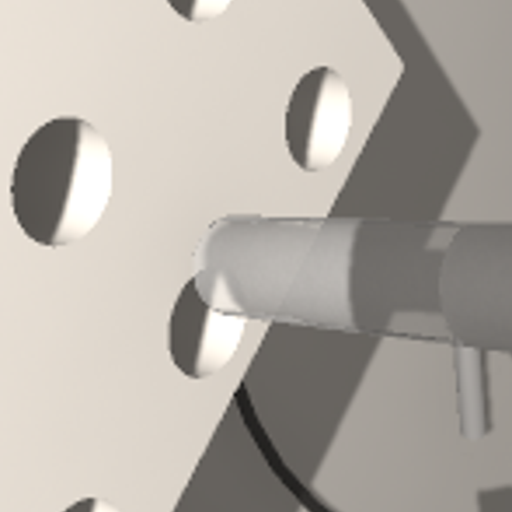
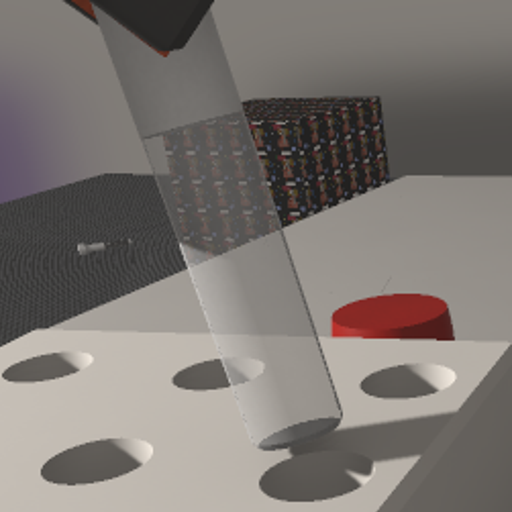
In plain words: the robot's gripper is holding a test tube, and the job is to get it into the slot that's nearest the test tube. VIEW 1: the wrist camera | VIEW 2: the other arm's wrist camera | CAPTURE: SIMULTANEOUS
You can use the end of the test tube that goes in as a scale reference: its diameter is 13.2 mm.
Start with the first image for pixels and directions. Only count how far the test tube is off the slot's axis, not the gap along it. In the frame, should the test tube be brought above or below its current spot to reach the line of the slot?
Below

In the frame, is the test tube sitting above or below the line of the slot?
Above

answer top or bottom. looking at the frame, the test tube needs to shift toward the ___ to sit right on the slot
bottom

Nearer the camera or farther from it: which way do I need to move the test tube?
Farther from it.

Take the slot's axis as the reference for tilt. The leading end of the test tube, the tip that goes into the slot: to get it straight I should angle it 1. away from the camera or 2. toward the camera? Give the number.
2

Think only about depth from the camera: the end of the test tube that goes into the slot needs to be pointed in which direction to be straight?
Toward the camera

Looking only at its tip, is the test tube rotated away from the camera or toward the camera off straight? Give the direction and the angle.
Away from the camera, 10°

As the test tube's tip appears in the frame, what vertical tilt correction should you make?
Tip tilted up

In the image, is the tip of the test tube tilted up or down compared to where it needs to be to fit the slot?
down
